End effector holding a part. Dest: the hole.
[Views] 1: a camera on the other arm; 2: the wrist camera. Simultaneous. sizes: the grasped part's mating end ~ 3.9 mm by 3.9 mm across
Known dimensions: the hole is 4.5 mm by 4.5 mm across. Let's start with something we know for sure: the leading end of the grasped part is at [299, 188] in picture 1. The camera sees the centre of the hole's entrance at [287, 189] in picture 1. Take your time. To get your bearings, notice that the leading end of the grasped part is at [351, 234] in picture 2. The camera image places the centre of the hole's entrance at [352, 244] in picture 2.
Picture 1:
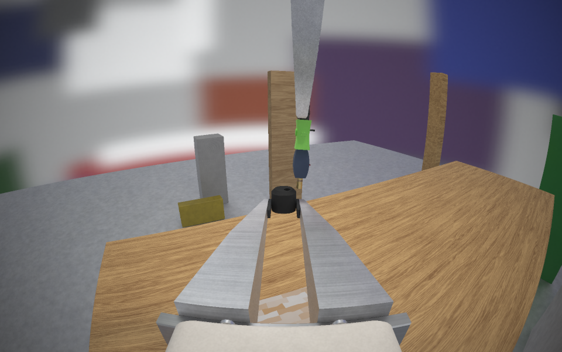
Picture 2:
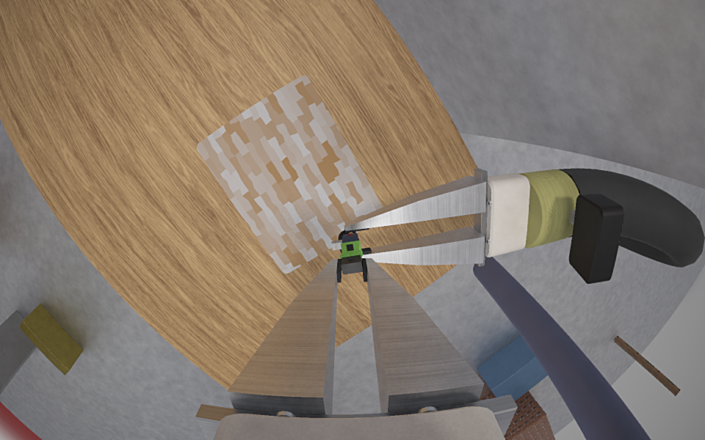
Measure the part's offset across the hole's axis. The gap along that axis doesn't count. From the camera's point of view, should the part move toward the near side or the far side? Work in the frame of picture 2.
Toward the far side.

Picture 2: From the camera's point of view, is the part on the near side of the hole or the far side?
The near side.

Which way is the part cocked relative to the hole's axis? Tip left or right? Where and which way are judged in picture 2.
Right

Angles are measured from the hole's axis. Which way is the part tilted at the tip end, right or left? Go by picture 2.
Right

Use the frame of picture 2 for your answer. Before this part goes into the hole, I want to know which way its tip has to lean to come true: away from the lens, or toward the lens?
Toward the lens

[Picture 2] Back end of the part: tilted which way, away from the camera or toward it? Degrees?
Toward the camera, 4.2°
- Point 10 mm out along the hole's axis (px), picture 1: [287, 175]
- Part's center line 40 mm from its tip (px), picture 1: [302, 130]
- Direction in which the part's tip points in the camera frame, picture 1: [-0.05, 0.98, 0.19]
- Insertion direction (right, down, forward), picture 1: [0.01, 0.96, 0.28]
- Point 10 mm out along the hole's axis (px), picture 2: [354, 250]
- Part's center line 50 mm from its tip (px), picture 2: [351, 262]
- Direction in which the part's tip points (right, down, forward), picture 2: [-0.01, -0.28, 0.96]
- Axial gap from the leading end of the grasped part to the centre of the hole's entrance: 0.7 mm
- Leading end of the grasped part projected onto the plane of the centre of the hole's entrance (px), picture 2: [350, 234]
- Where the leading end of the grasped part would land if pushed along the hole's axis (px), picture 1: [299, 189]
